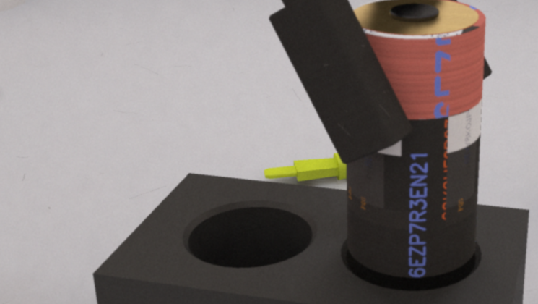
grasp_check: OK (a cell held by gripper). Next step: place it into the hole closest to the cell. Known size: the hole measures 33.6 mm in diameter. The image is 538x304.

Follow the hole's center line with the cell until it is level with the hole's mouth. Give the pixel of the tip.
(411, 251)
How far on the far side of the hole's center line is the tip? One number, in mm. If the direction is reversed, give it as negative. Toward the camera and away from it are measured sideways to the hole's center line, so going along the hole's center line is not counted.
0
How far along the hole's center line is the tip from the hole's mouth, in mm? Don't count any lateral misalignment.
2 mm
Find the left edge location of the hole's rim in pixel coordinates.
(346, 250)
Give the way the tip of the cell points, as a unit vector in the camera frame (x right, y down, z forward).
[0.01, 0.92, 0.40]
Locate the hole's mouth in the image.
(410, 251)
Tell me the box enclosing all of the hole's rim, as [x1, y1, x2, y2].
[346, 220, 475, 287]
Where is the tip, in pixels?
(411, 243)
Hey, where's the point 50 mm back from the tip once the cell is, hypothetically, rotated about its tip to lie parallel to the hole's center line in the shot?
(413, 60)
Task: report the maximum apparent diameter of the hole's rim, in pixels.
129 px
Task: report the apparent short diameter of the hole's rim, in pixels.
67 px
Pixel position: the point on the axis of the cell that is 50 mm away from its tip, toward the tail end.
(413, 60)
